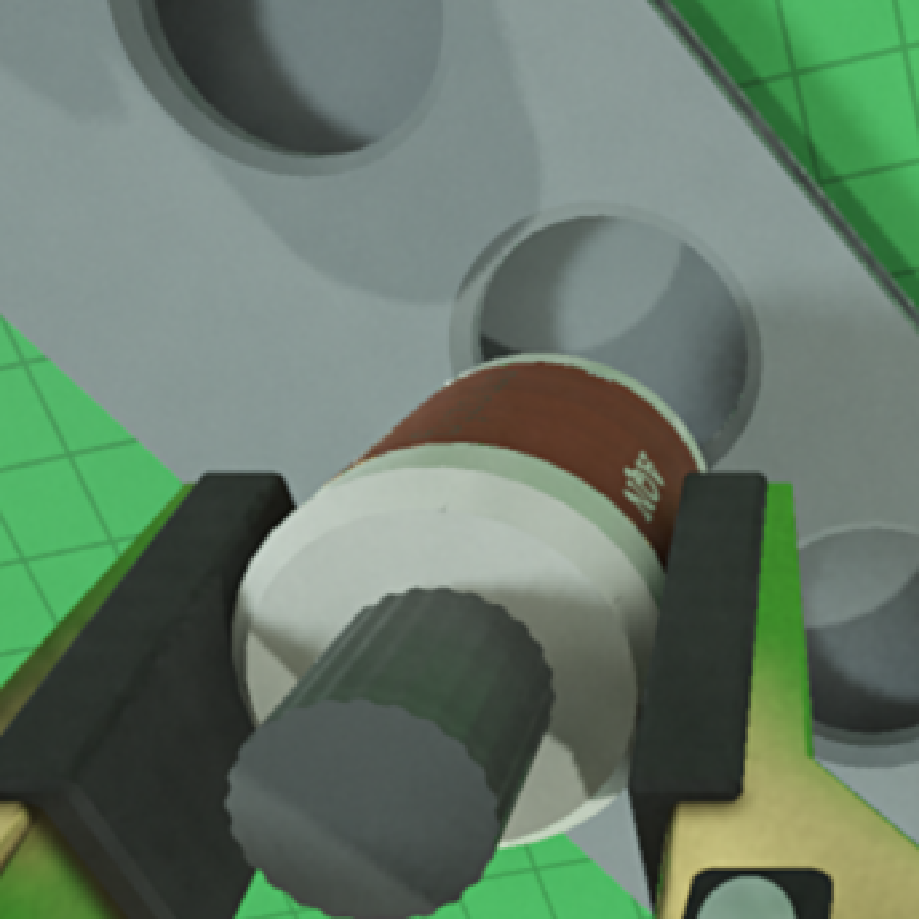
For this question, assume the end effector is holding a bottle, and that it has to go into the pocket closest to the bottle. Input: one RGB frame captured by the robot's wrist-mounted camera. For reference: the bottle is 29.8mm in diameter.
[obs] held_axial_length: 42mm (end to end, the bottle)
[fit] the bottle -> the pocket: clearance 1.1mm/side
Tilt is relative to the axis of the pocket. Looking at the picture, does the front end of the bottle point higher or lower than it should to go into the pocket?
lower
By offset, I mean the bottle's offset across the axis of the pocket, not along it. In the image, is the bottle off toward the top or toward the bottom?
Bottom
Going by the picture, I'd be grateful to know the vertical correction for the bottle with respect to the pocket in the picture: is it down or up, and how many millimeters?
Up, 7.2 mm
